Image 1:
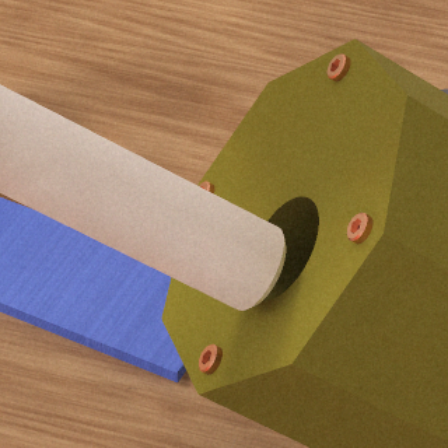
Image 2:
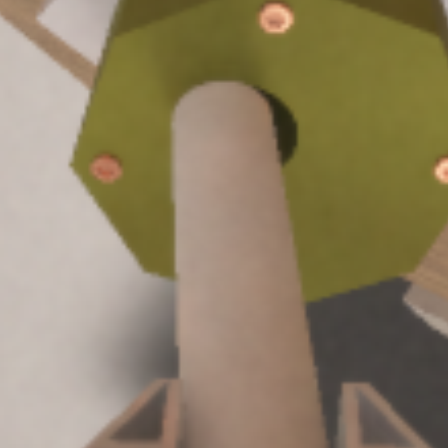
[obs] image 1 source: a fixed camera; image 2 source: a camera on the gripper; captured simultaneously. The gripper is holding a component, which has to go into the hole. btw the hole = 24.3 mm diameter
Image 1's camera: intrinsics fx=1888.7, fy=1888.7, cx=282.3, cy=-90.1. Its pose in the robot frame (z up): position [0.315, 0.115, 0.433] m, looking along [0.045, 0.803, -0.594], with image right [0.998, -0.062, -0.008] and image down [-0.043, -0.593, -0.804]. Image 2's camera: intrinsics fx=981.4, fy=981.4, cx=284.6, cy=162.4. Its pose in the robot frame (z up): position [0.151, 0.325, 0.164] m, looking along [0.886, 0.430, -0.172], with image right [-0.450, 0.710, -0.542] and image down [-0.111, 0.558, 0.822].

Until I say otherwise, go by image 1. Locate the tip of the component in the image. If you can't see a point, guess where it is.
(264, 271)
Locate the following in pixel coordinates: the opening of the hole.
(282, 248)
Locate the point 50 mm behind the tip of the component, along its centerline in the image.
(64, 170)
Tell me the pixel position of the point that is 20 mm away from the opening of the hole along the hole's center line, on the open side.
(210, 209)
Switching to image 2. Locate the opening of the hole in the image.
(237, 135)
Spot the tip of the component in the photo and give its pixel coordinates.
(221, 117)
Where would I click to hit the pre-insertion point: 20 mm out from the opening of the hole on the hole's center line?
(233, 199)
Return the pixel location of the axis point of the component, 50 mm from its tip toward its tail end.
(240, 303)
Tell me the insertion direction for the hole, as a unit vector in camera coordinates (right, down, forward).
[0.00, -0.61, 0.79]
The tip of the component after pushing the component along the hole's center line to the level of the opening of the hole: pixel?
(222, 108)
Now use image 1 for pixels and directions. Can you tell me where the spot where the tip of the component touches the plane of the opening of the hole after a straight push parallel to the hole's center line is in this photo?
(276, 277)
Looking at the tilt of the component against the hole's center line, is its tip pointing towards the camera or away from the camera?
Towards
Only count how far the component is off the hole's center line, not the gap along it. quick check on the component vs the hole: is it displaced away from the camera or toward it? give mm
toward the camera, 3 mm
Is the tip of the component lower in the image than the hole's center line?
Yes
